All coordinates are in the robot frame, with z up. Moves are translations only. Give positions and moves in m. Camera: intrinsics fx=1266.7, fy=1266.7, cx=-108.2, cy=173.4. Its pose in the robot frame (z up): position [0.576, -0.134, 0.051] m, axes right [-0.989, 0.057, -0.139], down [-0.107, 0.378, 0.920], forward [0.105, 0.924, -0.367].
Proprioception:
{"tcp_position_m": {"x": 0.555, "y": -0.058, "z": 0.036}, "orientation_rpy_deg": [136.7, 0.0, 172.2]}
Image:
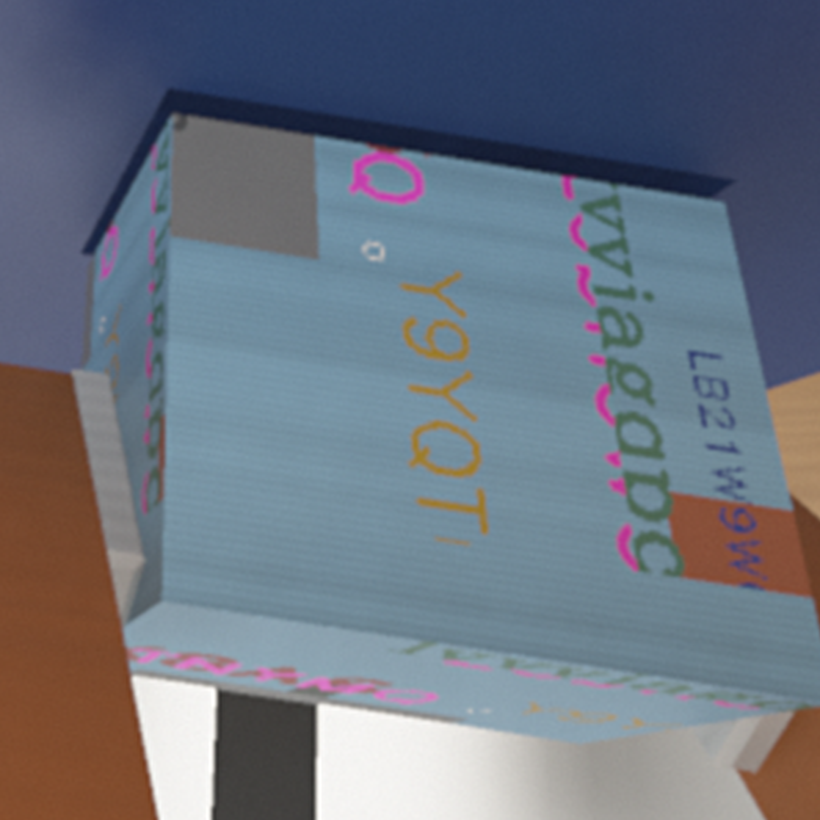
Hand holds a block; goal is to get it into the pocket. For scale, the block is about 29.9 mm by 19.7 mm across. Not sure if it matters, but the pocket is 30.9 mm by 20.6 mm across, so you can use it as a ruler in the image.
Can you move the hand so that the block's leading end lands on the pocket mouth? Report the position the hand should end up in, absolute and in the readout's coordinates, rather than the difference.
{"x": 0.555, "y": -0.058, "z": 0.035}
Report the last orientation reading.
[136.7, 0.0, 172.2]
